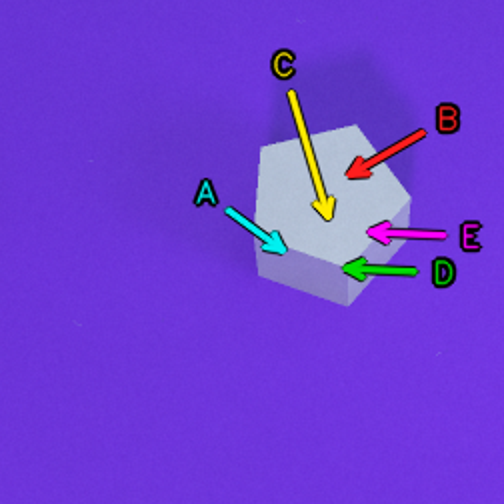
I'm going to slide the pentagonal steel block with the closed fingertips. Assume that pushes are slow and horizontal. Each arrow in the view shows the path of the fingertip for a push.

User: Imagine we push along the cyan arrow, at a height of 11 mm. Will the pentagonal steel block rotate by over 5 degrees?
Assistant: Yes.
